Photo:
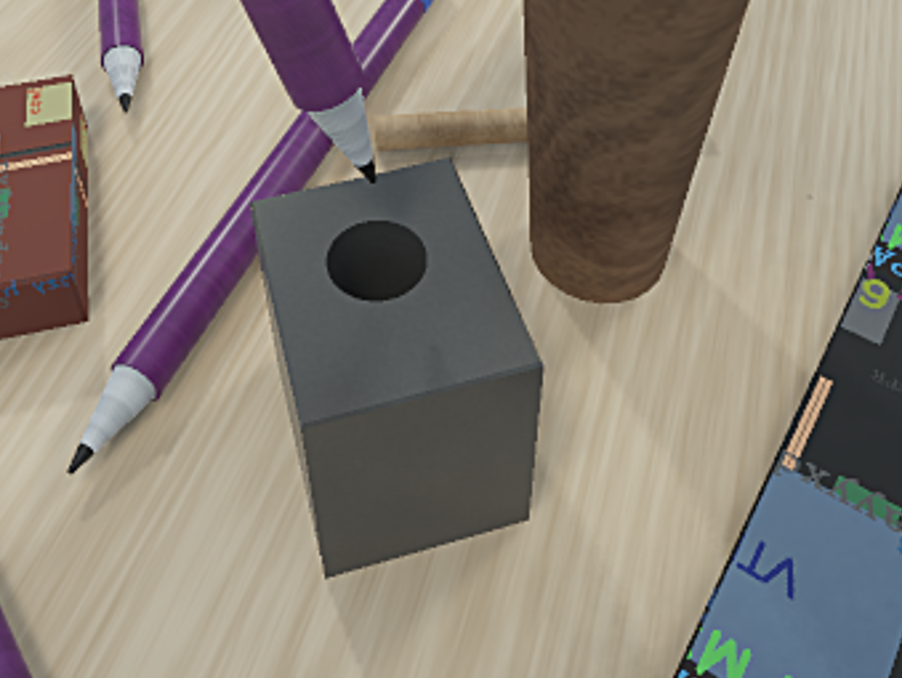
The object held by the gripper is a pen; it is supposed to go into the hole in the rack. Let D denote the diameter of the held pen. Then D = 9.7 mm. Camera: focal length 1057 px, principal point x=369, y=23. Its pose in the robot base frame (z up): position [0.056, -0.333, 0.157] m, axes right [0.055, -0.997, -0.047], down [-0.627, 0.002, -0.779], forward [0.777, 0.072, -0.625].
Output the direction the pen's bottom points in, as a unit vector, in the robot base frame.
[-0.04, -0.29, -0.96]
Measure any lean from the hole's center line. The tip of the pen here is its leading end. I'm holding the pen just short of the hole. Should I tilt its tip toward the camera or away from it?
Away from the camera.
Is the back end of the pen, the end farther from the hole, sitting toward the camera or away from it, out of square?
Away from it
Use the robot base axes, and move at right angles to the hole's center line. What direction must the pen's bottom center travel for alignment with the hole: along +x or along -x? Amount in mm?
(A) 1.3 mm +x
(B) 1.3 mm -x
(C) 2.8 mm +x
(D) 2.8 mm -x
B
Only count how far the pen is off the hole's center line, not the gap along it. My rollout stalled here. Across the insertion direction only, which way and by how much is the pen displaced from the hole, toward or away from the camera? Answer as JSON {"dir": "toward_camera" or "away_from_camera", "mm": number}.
{"dir": "away_from_camera", "mm": 1.3}
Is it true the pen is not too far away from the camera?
No
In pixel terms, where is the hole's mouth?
x=376, y=259
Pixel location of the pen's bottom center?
x=373, y=180
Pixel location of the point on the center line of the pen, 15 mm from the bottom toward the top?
x=333, y=97
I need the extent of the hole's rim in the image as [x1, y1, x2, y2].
[326, 220, 427, 301]
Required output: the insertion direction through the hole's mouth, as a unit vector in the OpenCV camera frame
[0.05, 0.78, 0.62]
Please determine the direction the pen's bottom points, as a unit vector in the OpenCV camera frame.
[0.33, 0.77, 0.55]
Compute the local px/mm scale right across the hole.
7.2
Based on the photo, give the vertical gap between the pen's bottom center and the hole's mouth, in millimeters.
14.6
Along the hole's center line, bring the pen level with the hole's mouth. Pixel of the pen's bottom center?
x=378, y=252
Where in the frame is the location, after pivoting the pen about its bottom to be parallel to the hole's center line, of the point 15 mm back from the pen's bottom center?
x=368, y=97
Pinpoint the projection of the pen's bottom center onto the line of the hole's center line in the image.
x=371, y=188
